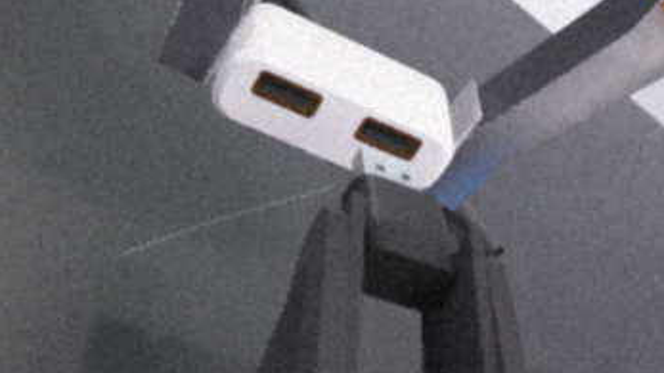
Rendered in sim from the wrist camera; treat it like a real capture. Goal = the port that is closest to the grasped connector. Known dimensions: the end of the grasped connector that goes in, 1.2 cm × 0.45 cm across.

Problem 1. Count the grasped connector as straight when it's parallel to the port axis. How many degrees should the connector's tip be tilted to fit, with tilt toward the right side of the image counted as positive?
4°
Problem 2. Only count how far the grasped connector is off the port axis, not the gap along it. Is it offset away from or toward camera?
Toward
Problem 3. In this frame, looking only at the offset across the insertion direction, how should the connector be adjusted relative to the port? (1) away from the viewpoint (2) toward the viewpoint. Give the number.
1
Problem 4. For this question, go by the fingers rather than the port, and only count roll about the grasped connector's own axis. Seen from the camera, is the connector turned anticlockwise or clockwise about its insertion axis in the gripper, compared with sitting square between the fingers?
Clockwise
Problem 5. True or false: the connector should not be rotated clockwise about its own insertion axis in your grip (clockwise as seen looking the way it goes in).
True
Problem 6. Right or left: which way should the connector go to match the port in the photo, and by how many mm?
Right, 1.0 mm
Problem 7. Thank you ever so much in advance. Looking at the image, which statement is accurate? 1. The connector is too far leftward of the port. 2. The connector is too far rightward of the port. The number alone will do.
1
